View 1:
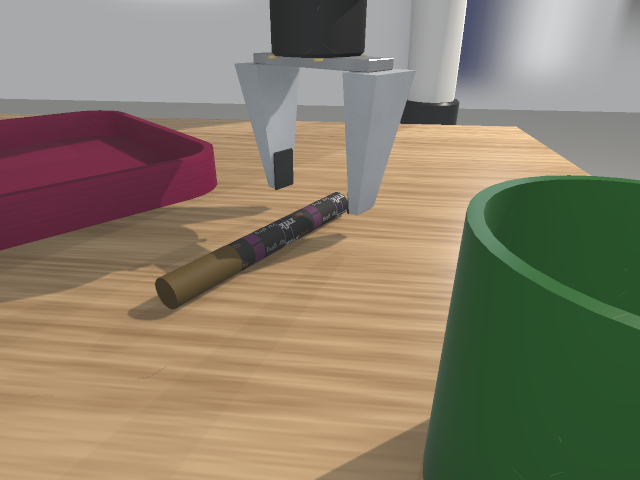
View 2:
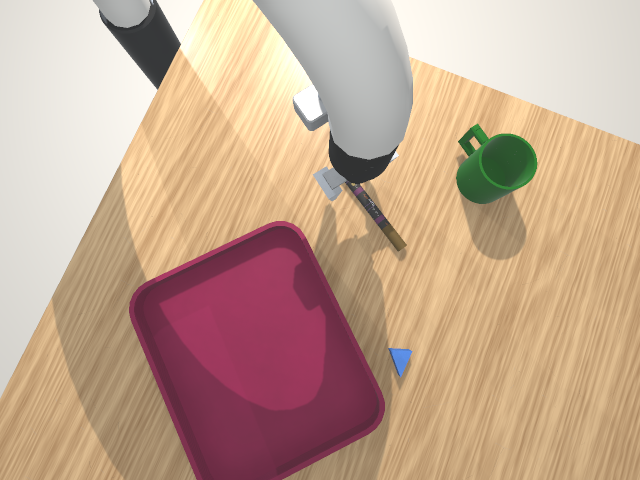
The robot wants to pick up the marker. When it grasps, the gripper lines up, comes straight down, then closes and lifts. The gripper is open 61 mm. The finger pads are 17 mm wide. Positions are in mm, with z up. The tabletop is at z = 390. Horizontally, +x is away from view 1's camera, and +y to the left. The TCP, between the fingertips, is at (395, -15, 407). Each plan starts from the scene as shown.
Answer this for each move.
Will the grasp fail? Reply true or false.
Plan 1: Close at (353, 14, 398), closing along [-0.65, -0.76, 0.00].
false
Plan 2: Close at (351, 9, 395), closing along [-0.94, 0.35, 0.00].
true
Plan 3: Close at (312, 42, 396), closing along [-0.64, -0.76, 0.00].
false
